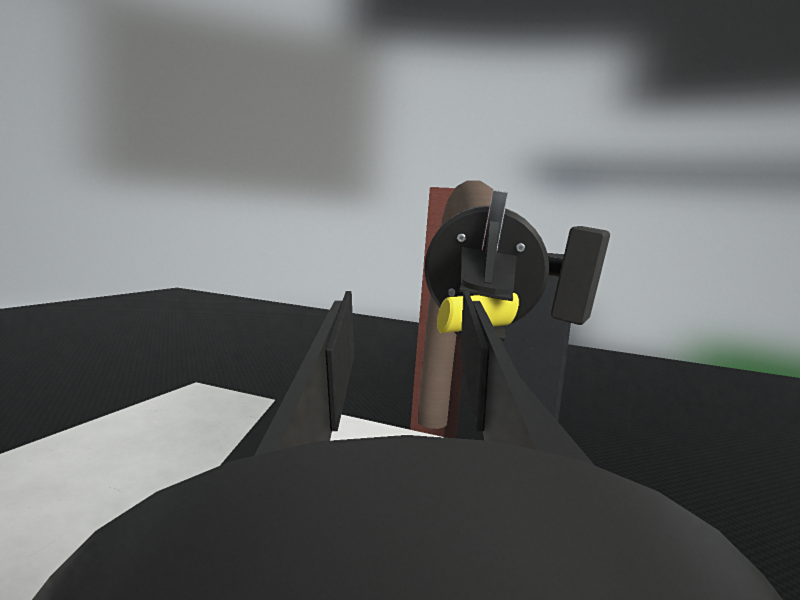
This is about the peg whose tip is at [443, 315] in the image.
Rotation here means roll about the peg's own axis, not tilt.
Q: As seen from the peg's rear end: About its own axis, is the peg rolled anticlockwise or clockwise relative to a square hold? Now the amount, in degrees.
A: 10° anticlockwise
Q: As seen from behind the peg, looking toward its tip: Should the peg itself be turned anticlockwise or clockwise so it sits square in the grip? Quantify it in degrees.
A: 10° clockwise
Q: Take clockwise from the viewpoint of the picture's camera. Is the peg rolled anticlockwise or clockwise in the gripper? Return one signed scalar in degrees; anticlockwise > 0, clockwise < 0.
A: -10
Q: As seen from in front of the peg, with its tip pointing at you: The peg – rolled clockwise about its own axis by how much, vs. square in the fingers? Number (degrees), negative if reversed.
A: 10
